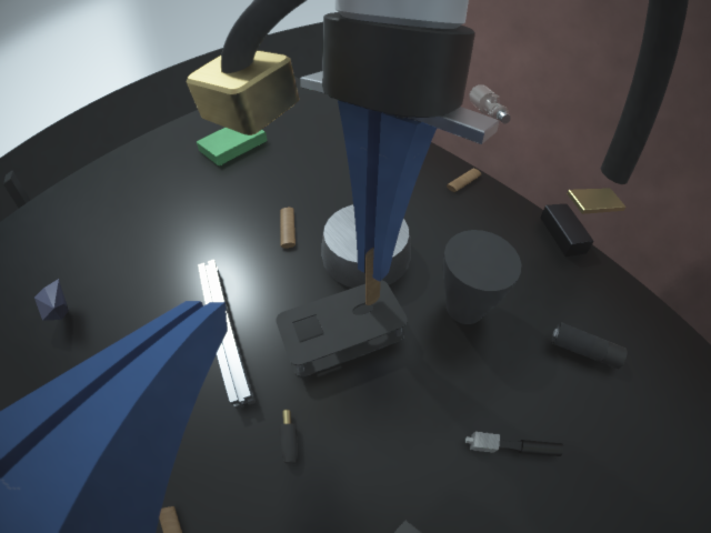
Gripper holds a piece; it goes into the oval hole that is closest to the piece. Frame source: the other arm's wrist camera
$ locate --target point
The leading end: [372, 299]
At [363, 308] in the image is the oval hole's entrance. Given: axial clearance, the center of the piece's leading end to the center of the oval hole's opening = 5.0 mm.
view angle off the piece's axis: 34.8 degrees
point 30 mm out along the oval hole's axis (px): [363, 283]

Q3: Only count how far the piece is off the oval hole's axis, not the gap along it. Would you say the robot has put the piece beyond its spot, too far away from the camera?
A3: Yes

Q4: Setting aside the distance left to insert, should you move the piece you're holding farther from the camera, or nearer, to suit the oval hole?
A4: Nearer
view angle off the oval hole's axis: 33.3 degrees
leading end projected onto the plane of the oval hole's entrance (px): [372, 303]
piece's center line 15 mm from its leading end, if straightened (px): [373, 286]
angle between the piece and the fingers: 6.3 degrees

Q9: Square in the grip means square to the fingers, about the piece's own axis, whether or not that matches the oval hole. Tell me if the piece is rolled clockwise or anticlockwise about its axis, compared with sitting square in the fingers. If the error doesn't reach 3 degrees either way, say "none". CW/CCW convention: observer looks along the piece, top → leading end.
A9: clockwise
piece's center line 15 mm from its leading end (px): [373, 286]
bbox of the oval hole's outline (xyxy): [352, 303, 373, 314]

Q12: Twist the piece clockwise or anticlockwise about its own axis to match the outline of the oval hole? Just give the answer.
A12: clockwise

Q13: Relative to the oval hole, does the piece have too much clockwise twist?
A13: No.

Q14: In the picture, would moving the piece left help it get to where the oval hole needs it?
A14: Yes

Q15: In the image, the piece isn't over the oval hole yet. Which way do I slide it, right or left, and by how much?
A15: Left, 7 mm

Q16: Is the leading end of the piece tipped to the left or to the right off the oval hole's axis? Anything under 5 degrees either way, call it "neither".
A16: neither

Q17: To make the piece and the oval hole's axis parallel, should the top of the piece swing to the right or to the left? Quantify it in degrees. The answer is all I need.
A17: right, 0.1 degrees
